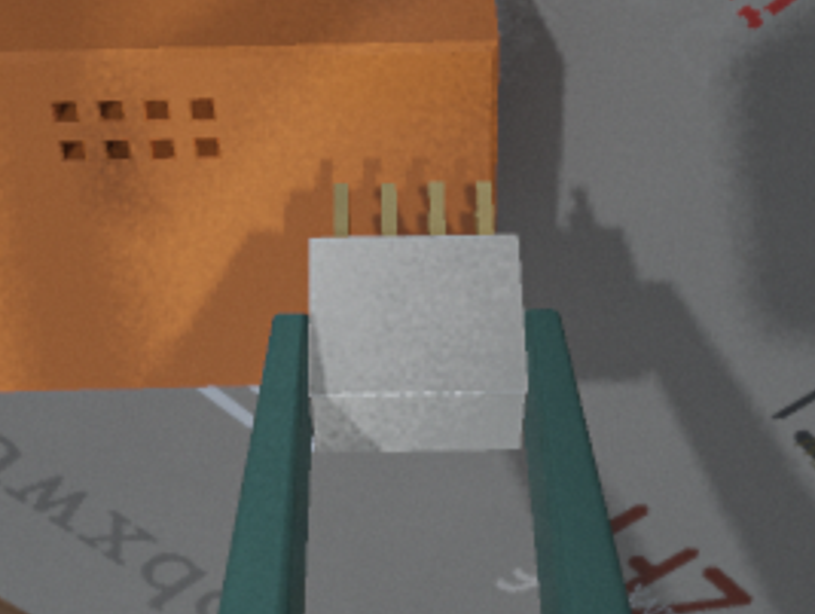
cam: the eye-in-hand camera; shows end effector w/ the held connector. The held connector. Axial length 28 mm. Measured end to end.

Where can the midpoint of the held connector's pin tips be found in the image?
(412, 202)
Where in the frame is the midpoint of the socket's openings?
(137, 131)
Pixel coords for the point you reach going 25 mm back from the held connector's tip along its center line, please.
(417, 397)
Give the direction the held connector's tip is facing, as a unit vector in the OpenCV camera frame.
[-0.03, -0.86, 0.51]
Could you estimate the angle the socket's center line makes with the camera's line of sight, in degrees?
33.0°
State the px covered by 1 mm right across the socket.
9.0
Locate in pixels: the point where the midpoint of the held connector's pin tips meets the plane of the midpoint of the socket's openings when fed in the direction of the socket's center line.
(411, 142)
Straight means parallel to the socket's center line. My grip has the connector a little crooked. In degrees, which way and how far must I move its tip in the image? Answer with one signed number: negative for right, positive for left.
-2.6°
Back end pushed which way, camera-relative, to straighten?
Toward the camera.
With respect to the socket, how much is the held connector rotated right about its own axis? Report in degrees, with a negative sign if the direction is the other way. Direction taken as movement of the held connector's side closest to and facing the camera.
0.6
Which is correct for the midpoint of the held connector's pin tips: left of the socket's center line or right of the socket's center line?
right
